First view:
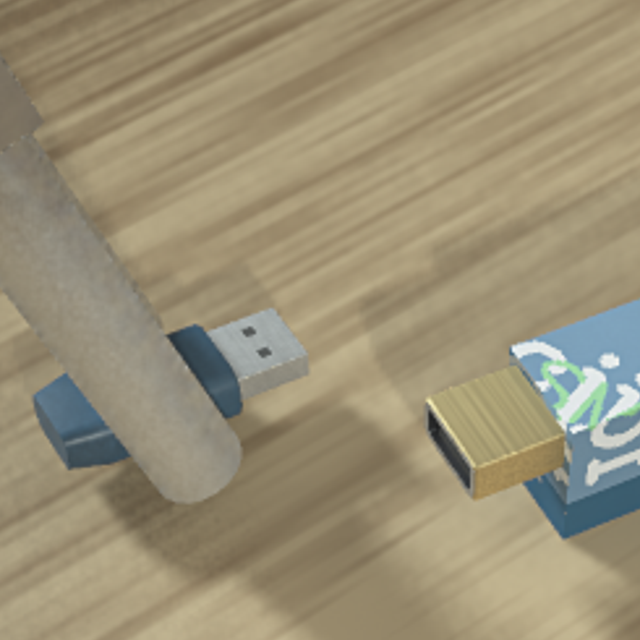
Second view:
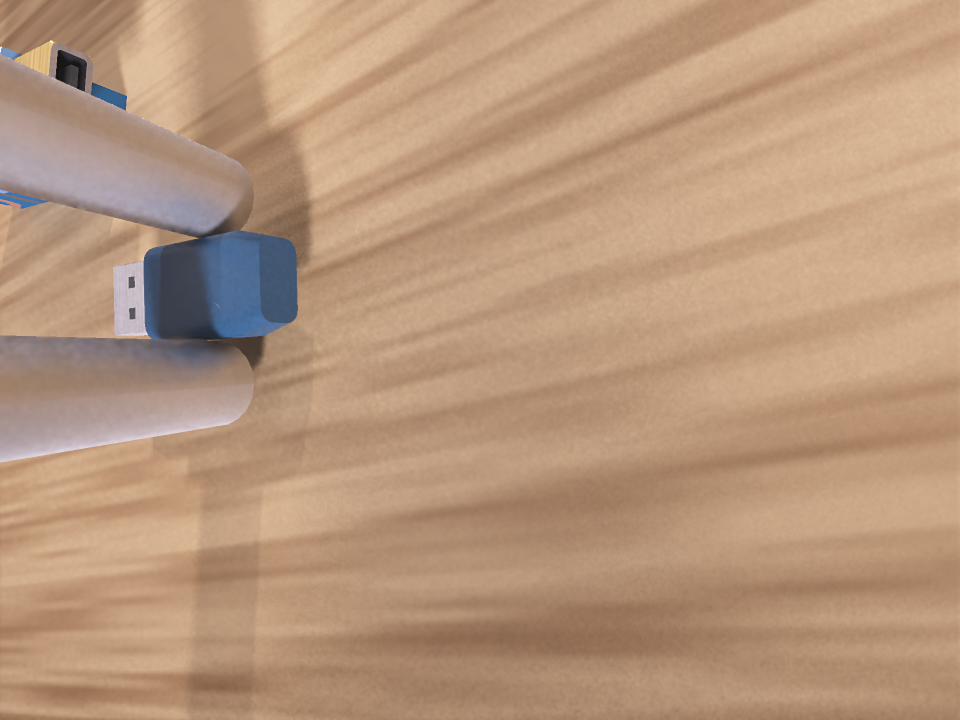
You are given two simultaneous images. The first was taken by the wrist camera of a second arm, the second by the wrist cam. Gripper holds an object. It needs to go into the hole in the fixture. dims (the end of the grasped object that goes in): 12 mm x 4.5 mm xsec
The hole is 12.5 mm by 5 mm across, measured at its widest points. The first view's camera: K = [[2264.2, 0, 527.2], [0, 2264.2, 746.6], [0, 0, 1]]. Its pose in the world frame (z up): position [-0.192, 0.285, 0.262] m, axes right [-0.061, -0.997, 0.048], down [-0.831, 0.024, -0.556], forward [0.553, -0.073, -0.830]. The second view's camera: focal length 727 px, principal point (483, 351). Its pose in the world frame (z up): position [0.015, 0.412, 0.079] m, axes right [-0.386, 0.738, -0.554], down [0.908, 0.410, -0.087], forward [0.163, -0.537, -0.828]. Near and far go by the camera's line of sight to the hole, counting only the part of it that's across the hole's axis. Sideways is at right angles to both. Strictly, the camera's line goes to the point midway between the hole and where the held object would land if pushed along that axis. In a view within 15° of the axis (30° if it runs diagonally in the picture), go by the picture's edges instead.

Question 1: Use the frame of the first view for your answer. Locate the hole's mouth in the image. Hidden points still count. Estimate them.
(449, 450)

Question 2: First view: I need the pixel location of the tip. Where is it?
(291, 340)

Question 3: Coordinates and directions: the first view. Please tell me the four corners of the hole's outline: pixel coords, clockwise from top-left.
(429, 408), (470, 468), (469, 491), (428, 432)

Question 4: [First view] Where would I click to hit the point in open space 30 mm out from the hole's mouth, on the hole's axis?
(256, 523)

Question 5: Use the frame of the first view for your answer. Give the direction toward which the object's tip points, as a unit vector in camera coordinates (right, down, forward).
[0.86, -0.40, 0.31]

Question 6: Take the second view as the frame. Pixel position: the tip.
(125, 301)

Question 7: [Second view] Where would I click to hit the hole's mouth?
(69, 89)

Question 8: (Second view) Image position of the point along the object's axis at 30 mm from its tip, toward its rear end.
(237, 285)

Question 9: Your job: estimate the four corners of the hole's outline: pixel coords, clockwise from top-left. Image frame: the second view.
(57, 48), (87, 60), (81, 128), (51, 118)

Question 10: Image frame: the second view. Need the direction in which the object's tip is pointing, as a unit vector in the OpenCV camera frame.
[-0.84, 0.04, 0.55]

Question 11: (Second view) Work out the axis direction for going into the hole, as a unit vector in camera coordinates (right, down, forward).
[-0.83, 0.02, 0.55]

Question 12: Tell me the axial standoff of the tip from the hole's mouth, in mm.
7.4 mm

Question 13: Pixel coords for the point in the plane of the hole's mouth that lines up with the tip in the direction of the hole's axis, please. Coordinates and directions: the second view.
(102, 303)

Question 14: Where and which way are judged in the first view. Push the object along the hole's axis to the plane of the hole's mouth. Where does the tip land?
(335, 324)

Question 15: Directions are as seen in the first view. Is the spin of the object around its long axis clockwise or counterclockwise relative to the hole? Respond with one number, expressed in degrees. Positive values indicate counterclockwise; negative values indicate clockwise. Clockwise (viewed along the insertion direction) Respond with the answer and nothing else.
+5.0

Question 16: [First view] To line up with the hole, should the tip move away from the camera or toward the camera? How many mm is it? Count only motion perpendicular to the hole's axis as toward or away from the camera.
toward, 30.1 mm

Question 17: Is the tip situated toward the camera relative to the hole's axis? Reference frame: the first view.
no

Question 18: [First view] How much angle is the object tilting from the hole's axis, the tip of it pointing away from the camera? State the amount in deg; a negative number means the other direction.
+0.6

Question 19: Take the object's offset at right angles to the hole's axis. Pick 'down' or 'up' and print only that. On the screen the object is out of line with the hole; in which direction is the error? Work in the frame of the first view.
up

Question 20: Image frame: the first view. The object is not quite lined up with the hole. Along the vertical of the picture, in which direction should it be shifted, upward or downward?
Downward

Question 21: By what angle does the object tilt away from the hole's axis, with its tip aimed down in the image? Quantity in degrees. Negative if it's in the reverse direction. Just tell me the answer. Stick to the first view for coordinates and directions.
-1.1

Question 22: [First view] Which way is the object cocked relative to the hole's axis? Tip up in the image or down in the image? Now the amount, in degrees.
up, 1.1°

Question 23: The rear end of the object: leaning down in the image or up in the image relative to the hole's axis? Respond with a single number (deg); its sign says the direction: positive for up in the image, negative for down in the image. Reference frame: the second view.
+0.9
